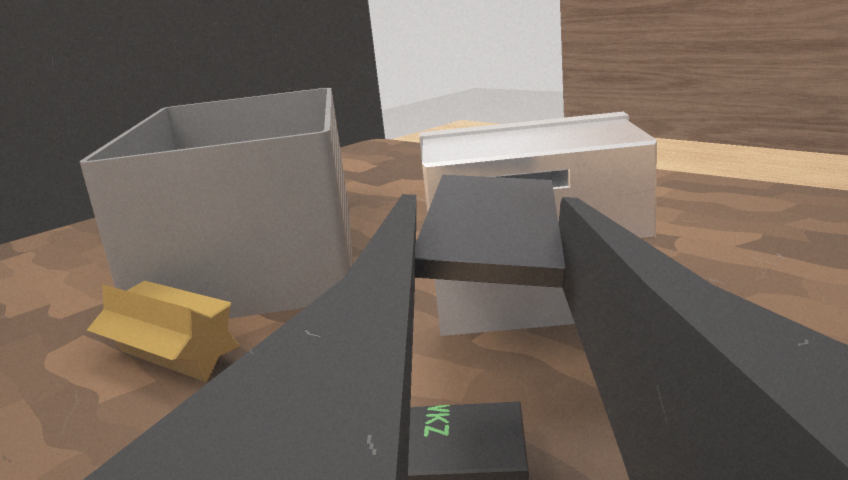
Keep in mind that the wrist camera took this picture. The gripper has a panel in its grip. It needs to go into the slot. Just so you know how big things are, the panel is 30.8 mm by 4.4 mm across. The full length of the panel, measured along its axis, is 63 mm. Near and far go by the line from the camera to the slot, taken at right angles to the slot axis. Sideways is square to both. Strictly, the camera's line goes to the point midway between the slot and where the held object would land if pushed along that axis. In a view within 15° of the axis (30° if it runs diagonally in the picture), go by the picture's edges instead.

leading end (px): (496, 184)
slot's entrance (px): (516, 183)
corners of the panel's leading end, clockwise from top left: (442, 174), (551, 179), (550, 195), (441, 189)
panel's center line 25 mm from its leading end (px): (492, 212)
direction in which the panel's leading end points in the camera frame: [0.13, -0.36, 0.92]
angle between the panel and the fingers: 7°
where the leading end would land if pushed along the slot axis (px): (491, 172)
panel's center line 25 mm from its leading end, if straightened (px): (505, 211)
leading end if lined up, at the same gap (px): (522, 196)
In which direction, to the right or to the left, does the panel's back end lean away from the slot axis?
left
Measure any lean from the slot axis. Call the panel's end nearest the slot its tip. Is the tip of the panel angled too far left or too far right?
Too far right
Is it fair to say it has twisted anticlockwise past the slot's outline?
No
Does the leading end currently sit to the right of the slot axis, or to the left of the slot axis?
left
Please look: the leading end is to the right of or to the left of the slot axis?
left
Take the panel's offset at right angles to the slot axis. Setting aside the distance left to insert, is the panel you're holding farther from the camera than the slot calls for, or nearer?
Nearer
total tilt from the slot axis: 7°
